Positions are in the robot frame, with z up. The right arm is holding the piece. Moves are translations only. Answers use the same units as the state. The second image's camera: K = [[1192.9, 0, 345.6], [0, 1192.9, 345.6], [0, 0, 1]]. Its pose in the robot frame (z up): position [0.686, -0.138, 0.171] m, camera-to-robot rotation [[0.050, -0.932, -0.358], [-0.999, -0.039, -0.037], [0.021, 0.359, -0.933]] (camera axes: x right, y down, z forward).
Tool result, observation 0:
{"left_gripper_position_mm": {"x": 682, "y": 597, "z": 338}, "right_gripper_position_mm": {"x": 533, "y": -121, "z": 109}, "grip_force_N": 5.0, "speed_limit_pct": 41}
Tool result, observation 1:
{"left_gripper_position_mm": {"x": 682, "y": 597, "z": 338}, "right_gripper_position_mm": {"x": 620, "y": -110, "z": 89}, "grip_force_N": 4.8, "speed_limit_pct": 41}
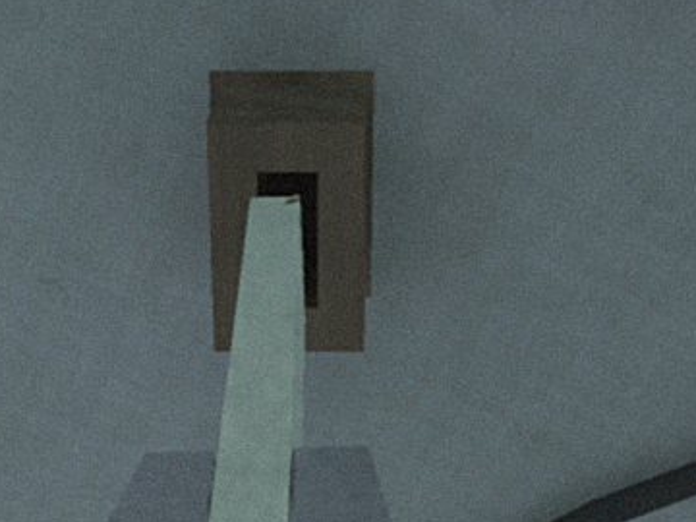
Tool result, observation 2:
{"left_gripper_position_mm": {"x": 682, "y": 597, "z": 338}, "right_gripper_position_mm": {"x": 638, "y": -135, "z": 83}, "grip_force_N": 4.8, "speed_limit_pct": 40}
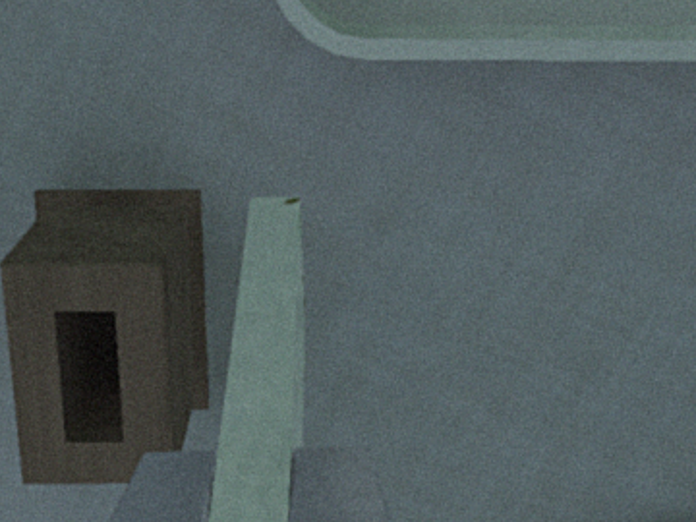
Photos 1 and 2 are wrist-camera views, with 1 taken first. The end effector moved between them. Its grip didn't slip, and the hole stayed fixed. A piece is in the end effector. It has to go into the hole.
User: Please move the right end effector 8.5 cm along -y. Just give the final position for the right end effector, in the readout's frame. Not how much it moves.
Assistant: {"x": 638, "y": -220, "z": 83}

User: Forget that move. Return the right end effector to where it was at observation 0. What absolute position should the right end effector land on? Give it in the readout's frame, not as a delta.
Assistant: {"x": 533, "y": -121, "z": 109}
